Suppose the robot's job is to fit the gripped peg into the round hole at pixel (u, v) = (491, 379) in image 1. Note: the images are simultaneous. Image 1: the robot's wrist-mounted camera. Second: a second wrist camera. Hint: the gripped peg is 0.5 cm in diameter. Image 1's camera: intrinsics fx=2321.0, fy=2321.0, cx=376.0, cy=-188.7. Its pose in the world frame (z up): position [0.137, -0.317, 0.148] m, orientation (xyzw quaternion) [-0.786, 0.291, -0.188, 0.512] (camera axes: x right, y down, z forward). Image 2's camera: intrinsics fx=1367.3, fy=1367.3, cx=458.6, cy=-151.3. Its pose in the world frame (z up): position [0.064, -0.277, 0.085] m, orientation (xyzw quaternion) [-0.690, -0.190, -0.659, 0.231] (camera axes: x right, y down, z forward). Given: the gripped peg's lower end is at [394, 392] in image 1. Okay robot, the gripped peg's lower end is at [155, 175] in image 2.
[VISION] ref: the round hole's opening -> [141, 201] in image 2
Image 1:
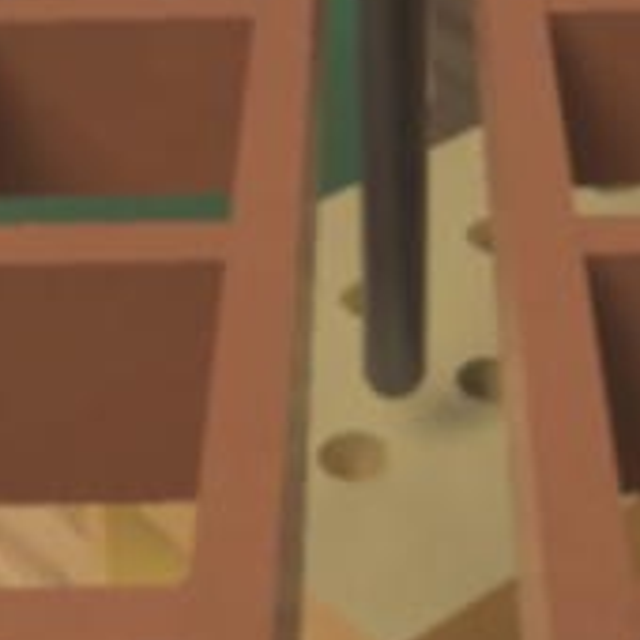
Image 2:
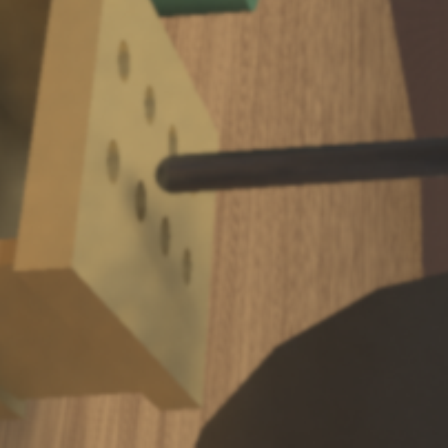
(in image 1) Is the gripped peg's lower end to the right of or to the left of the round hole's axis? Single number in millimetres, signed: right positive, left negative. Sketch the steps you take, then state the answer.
Tip at [394, 392], round hole at [491, 379]
Gap along the axis ≈ 4.6 mm
Pushed straight in, it lands at [394, 442]
Its miss has a component of 96.1 px left
Scale that way ≈ 13.03 px/mm
Offset = 96.1 / 13.03 = 7.4 mm
=> -7.4
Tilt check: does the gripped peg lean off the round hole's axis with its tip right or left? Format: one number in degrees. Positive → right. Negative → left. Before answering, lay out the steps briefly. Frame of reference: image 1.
Tip at [394, 392]
30 mm back along its center line: [394, 40]
If it were straight, that would be at [394, 40]
The difference has a component of 0.0 px left
At about 14.43 px/mm, that's 0.0 / 14.43 = 0.0 mm
Its back end leans asin(0.0 / 30) = 0° that way
=> 0
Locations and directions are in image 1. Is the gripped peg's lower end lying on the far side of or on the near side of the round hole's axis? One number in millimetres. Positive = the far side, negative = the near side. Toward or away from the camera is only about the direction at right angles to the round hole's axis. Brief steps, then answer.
Image 1: tip at [394, 392], round hole at [491, 379]
Image 2: tip at [155, 175], round hole at [141, 201]
Let g be the gap along the axis, d the offset away from image 1's camera, and s the offset to the right in image 1
s ≈ -7.4 mm
In image 1 it looks -1.2 mm out along the axis: 0.79 g + 0.61 d + 0.02 s = -1.2
In image 2 it looks 1.8 mm out along the axis: 0.97 g + 0.23 d + 0.11 s = 1.8
Solving: g = 4.5 mm, d = -7.5 mm
=> -7.5
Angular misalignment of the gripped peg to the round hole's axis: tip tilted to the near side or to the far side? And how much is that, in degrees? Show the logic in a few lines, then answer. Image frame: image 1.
Tip at [394, 392]
30 mm back along its center line: [394, 40]
If it were straight, that would be at [394, 40]
The difference has a component of 0.0 px to the near side
At about 7.14 px/mm, that's 0.0 / 7.14 = 0.0 mm
Its back end leans asin(0.0 / 30) = 0° that way
=> 0°
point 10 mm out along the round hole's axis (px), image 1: [493, 272]
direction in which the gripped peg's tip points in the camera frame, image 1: [0.00, 0.91, 0.40]
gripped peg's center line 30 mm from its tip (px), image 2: [388, 160]
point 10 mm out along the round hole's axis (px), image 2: [214, 196]
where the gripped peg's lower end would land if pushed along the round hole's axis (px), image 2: [119, 177]
